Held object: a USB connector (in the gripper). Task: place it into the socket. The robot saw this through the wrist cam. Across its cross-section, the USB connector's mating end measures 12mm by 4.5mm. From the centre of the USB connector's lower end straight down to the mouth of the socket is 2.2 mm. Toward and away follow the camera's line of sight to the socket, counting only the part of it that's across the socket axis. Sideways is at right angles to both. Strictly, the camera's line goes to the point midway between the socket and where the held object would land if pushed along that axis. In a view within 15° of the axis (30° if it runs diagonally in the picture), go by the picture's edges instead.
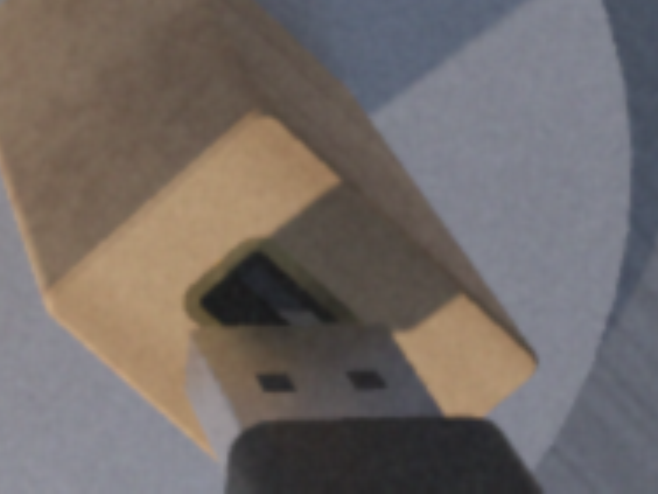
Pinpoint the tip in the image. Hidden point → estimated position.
(284, 355)
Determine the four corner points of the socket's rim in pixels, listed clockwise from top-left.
(194, 301), (257, 246), (395, 371), (331, 424)
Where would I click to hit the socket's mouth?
(295, 336)
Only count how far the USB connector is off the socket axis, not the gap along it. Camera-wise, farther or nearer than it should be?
Nearer
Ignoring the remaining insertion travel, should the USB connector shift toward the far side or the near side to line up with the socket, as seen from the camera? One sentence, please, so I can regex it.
It should shift toward the far side.
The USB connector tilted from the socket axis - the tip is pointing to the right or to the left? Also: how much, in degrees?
1.6° left
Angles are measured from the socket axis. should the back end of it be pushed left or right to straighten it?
left
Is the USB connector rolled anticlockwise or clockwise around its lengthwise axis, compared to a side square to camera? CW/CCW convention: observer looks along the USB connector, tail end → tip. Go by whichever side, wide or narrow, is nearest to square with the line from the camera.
Clockwise
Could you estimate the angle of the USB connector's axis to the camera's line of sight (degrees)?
38.8
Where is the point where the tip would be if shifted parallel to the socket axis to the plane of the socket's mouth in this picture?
(273, 334)
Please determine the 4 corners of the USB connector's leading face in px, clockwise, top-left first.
(187, 325), (386, 320), (379, 385), (182, 390)
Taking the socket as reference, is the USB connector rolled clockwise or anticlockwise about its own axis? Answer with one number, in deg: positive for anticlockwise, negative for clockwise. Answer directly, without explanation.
43.6
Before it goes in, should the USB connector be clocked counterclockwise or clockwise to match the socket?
clockwise
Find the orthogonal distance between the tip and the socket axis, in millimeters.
1.4
